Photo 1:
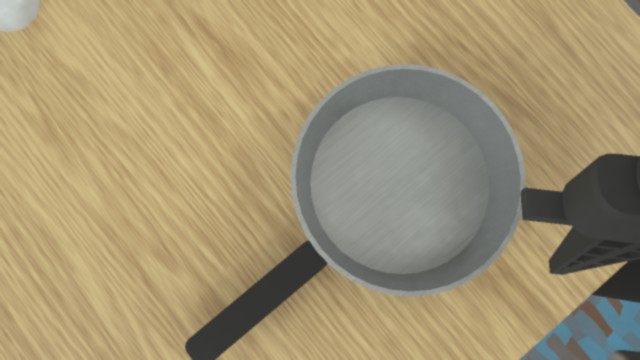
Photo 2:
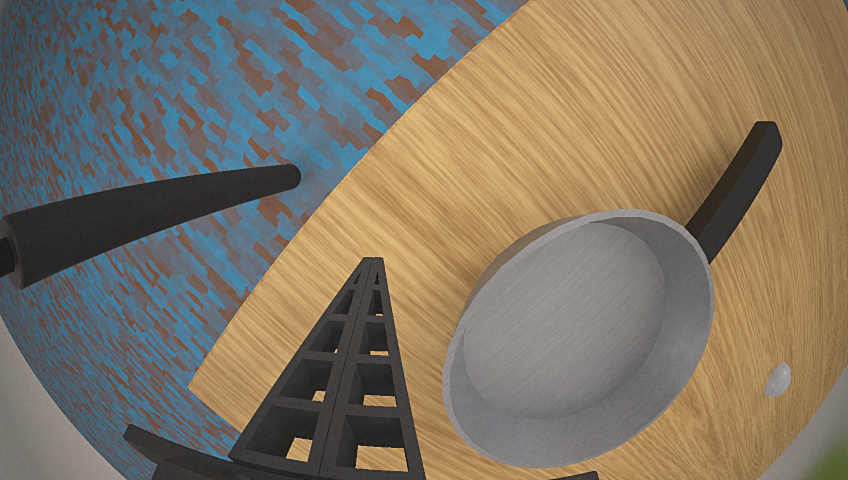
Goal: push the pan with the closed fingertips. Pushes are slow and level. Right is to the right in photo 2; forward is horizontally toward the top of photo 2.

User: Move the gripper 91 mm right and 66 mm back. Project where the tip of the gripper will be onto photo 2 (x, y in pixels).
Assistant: (548, 376)

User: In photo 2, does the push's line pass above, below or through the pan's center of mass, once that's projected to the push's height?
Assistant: Below it

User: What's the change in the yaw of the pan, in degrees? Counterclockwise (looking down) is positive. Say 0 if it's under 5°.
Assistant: 28

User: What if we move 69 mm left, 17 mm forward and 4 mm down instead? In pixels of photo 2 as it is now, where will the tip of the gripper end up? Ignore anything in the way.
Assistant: (241, 228)
